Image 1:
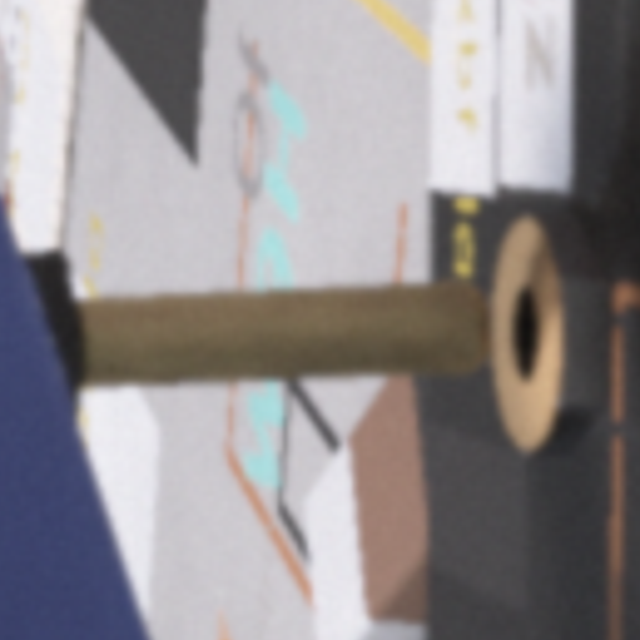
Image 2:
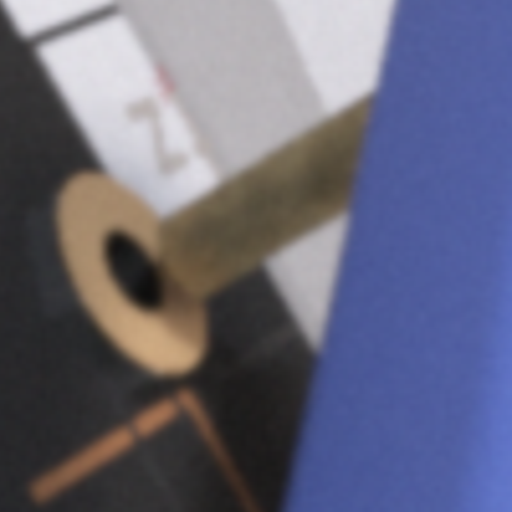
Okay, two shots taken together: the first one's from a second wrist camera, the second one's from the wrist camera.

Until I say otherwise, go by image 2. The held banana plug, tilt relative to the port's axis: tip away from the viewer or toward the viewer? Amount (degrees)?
4° away

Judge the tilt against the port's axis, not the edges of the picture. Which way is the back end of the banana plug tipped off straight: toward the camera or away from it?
The back end is tipped toward the camera.
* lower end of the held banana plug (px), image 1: (481, 326)
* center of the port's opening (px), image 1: (526, 333)
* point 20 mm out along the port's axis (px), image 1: (64, 323)
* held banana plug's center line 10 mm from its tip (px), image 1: (249, 336)
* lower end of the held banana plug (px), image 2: (177, 260)
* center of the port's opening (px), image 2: (132, 271)
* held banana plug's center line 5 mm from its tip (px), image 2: (258, 212)
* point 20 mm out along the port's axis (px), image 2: (478, 62)
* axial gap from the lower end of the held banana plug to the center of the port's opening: 2 mm
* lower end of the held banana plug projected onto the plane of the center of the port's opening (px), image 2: (142, 281)
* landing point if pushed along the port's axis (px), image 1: (531, 327)

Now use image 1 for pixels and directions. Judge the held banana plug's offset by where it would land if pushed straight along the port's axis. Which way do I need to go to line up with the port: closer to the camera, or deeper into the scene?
Deeper into the scene.
